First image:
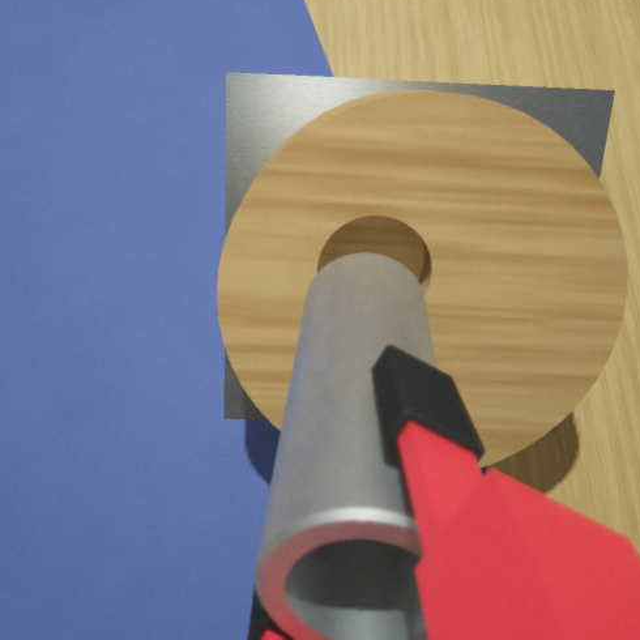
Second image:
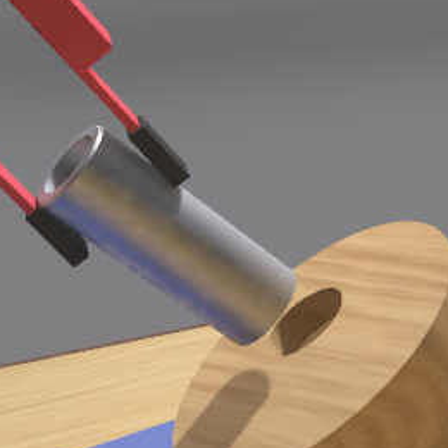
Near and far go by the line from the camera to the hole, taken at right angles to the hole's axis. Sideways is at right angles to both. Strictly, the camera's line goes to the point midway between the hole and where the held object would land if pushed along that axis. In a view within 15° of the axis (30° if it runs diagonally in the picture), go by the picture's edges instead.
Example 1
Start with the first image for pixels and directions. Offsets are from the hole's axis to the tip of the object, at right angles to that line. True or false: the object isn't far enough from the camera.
False
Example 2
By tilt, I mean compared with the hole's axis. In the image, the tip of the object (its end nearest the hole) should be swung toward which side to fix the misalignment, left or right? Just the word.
left
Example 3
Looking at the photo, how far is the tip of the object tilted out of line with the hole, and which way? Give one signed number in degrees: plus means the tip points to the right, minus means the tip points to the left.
7°
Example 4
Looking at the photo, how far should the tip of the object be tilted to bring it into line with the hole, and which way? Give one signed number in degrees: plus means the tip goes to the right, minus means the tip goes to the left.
-7°
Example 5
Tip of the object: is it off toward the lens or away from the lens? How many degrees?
Toward the lens, 8°
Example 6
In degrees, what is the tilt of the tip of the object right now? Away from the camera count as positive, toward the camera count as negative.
-8°
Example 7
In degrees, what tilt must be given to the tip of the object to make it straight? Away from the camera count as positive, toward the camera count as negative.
+8°
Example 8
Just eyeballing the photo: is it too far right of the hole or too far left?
It's too far left.
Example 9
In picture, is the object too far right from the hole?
No
